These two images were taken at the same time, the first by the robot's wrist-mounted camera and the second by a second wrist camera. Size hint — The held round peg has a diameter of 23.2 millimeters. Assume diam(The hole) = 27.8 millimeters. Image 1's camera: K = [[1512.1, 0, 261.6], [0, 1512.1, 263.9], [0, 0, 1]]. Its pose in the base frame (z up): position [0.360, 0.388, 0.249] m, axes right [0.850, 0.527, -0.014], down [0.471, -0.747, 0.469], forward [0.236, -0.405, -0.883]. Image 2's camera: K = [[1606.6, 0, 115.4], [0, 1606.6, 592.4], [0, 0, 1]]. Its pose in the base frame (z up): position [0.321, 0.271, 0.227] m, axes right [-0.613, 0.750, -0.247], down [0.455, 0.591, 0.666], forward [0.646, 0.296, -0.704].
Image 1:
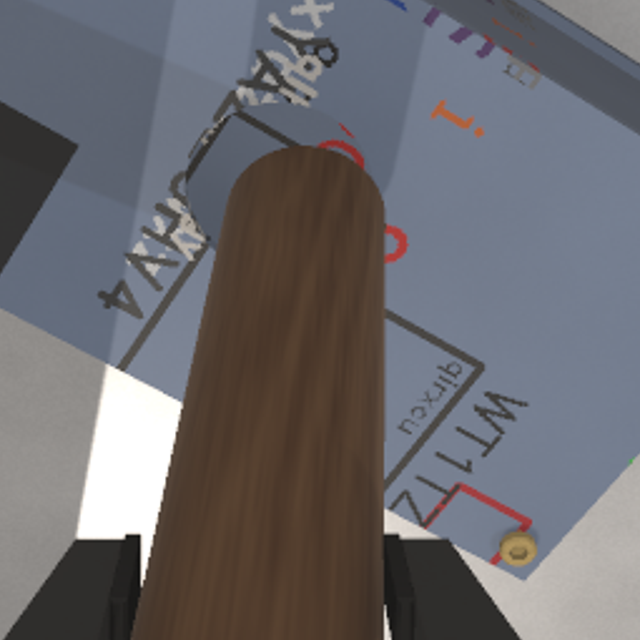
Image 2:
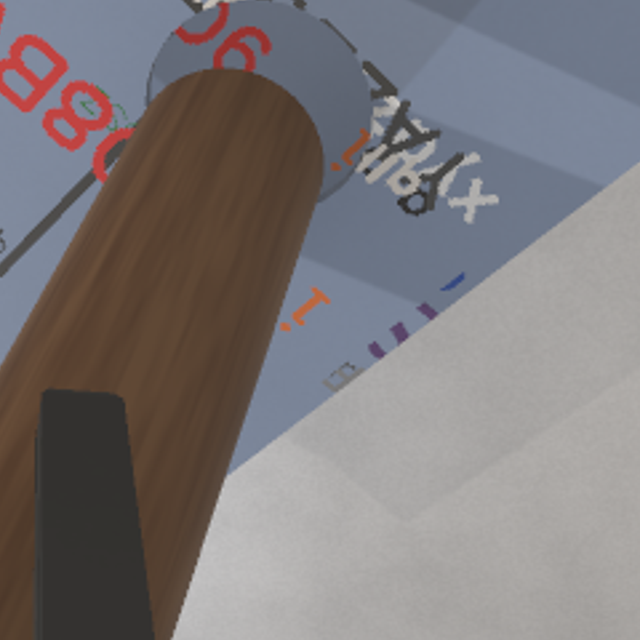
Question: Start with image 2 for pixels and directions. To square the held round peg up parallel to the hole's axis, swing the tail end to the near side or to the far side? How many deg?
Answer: 3.4 deg to the far side

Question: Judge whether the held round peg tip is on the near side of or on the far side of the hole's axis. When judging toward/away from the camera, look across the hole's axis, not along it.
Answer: far side
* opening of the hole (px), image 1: (278, 190)
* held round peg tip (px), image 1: (305, 219)
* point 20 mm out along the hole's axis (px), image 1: (277, 252)
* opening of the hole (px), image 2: (257, 112)
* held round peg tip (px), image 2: (227, 162)
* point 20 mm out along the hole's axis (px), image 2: (224, 194)
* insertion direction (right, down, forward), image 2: [0.25, -0.67, 0.70]
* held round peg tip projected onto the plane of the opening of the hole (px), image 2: (237, 138)
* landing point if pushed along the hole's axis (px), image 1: (305, 200)

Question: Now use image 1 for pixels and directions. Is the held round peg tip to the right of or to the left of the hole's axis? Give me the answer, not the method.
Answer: right

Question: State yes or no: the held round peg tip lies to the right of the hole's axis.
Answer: yes
